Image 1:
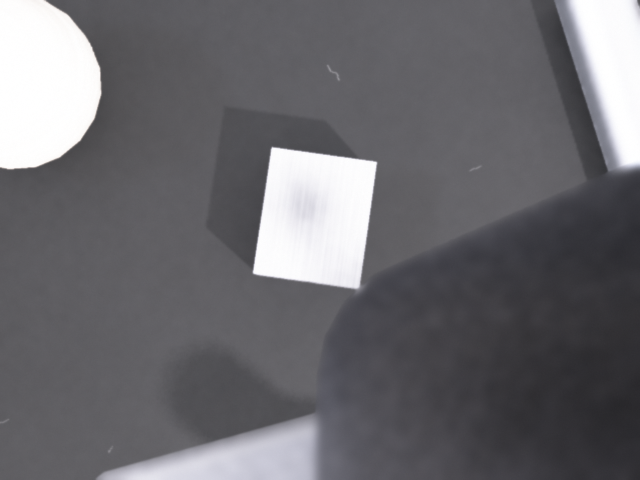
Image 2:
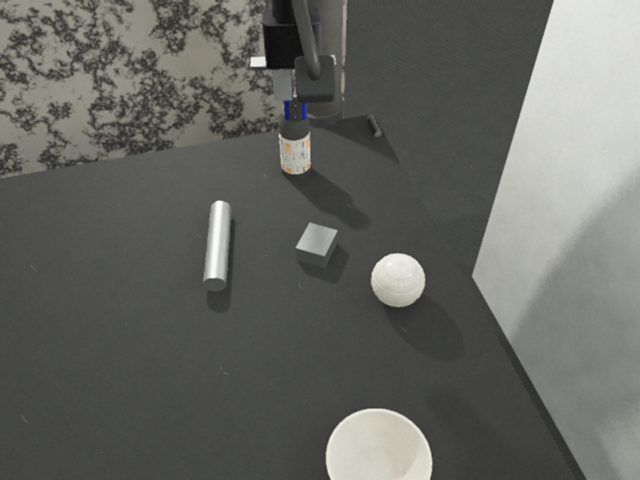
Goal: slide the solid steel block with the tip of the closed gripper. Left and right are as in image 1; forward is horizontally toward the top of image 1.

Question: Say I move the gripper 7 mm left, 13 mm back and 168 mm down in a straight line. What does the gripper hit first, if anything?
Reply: Nothing
